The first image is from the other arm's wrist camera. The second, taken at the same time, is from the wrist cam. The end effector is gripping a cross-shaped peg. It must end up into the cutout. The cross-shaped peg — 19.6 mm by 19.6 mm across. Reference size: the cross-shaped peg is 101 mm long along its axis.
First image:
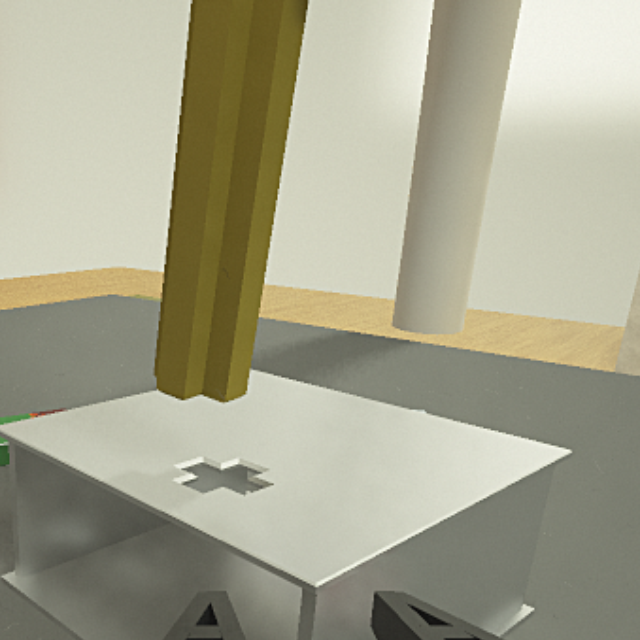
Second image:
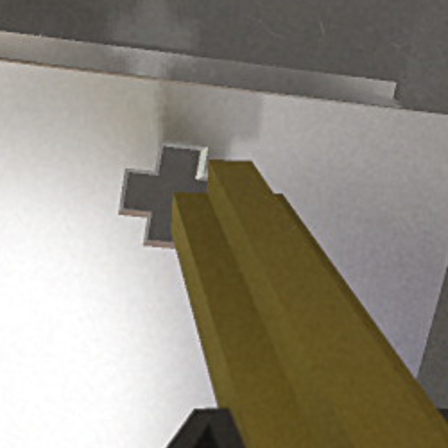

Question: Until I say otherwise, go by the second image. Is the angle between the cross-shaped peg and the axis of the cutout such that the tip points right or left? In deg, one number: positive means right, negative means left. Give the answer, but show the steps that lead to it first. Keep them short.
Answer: Tip at [225, 211]
50 mm back along its center line: [279, 324]
If it were straight, that would be at [317, 326]
The difference has a component of 38.3 px left
At about 7.48 px/mm, that's 38.3 / 7.48 = 5.1 mm
Its back end leans asin(5.1 / 50) = 6° that way, so its tip points right
Answer: 6
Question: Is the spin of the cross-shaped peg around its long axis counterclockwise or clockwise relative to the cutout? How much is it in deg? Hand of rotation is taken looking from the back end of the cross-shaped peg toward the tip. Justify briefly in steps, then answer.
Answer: Across its tip, its midline runs from [176, 210] to [275, 212]
Matched to the cutout, that would run from [177, 205] to [274, 218]
So it's rolled about 7° counterclockwise
Answer: 7° counterclockwise
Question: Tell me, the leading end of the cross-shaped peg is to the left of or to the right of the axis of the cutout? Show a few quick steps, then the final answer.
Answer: Tip at [225, 211], cutout at [174, 197]
Gap along the axis ≈ 19.6 mm
Pushed straight in, it lands at [202, 182]
Its miss has a component of 27.1 px right
Scale that way ≈ 4.9 px/mm
Offset = 27.1 / 4.9 = 5.5 mm
Answer: Right
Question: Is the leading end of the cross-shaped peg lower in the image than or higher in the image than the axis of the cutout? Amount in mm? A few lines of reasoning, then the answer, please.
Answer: Tip at [225, 211], cutout at [174, 197]
Gap along the axis ≈ 19.6 mm
Pushed straight in, it lands at [202, 182]
Its miss has a component of 14.1 px toward the top of the picture
Scale that way ≈ 4.79 px/mm
Offset = 14.1 / 4.79 = 2.9 mm
Answer: 2.9 mm higher
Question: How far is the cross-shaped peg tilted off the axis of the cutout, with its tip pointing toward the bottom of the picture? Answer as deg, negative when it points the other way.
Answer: 1
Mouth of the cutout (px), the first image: [222, 474]
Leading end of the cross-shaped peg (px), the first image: [198, 388]
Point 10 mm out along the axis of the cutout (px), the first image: [224, 432]
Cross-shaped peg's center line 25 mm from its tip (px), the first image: [213, 272]
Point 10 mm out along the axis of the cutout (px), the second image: [184, 212]
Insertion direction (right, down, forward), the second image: [-0.10, -0.32, 0.94]
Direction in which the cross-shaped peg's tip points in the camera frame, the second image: [0.00, -0.31, 0.95]
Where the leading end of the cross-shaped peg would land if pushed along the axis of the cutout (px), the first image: [194, 471]
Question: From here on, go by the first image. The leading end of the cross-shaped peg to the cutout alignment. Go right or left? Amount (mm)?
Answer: 6.2 mm right
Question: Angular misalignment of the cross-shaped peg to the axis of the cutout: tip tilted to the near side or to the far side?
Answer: Far side
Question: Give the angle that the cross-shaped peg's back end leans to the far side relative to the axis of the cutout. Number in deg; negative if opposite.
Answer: -4
